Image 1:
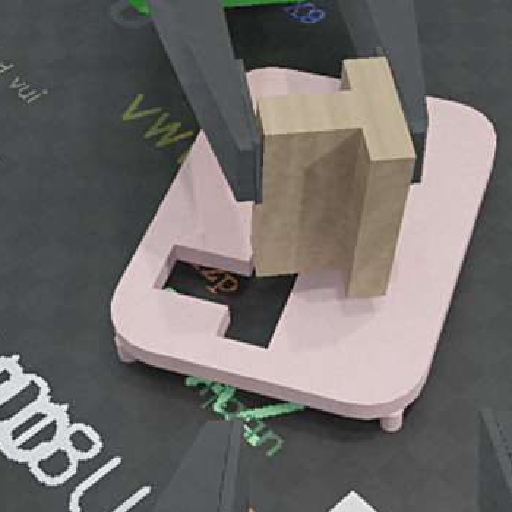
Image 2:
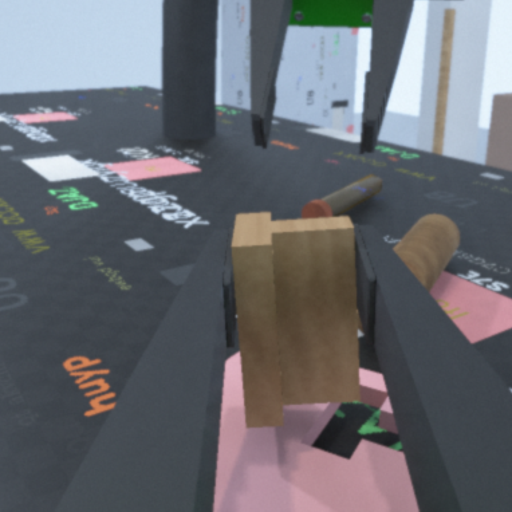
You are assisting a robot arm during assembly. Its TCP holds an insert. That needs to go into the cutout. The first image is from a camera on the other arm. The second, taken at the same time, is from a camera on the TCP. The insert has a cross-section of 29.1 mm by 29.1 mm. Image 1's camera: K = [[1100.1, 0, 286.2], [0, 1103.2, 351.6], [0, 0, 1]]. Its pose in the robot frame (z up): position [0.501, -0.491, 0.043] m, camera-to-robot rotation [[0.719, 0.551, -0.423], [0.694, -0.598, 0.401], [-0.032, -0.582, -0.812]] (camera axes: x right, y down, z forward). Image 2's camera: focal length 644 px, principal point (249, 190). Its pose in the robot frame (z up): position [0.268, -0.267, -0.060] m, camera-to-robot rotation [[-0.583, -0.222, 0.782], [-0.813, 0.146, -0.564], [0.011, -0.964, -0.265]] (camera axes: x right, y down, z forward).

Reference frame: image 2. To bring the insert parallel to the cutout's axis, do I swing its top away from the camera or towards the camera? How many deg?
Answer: 2° towards
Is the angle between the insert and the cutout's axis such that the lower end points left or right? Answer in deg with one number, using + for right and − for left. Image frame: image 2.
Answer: +5
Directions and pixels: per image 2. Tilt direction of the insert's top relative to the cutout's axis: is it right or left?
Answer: left
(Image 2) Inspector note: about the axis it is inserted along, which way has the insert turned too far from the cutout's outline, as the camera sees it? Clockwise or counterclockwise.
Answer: counterclockwise
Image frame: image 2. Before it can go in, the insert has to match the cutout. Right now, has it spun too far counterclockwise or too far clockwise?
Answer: counterclockwise
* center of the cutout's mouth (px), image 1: (225, 280)
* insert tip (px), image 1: (313, 253)
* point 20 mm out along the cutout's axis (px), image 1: (219, 225)
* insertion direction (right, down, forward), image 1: [0.03, 0.58, 0.81]
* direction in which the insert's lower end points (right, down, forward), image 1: [-0.06, 0.55, 0.83]
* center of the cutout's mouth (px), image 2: (383, 427)
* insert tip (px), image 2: (302, 393)
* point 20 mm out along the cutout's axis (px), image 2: (388, 359)
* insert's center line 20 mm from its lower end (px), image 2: (298, 323)
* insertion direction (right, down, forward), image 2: [-0.01, 0.96, 0.26]
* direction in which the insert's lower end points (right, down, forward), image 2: [0.07, 0.97, 0.22]
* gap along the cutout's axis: 8 mm
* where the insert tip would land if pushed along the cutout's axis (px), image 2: (301, 420)
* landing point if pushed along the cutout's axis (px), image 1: (314, 275)
